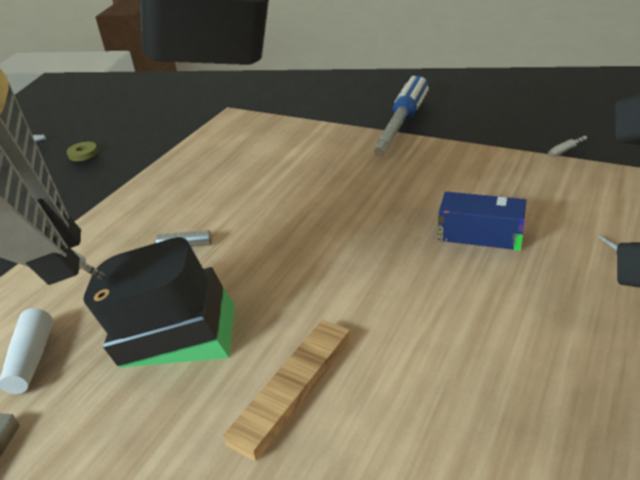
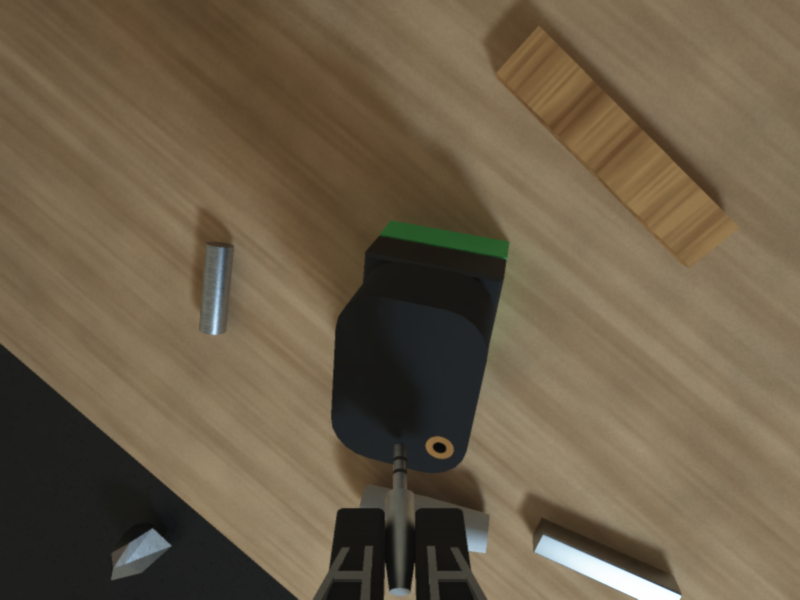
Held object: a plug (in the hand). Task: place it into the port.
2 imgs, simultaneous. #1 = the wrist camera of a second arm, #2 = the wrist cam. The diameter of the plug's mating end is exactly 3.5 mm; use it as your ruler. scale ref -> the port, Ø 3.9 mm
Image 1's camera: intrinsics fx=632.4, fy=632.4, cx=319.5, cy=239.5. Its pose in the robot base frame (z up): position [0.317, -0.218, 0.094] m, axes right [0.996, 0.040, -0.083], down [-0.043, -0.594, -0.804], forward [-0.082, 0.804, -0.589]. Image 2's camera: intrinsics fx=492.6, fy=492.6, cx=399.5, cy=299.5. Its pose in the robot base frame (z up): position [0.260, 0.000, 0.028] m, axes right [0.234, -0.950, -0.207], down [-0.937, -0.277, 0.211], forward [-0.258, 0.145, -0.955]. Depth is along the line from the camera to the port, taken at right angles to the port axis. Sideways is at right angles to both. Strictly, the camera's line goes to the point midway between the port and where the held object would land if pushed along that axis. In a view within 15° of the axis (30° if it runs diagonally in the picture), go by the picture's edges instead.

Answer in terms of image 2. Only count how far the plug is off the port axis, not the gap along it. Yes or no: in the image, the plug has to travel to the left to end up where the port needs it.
No
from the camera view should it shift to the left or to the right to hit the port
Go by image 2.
to the right
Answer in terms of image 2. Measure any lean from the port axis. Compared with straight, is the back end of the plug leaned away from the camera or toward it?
Away from the camera
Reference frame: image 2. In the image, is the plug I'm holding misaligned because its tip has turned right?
No
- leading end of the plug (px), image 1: [103, 277]
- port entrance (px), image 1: [101, 295]
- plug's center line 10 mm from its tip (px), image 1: [87, 267]
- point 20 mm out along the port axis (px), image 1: [78, 263]
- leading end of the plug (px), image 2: [400, 445]
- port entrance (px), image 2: [439, 447]
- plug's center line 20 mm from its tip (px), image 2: [400, 519]
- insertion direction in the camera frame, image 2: [0.24, -0.43, 0.87]
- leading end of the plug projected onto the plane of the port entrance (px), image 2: [402, 439]
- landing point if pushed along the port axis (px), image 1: [105, 281]
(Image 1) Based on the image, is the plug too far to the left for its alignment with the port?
No
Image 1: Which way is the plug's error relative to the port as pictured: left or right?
Right
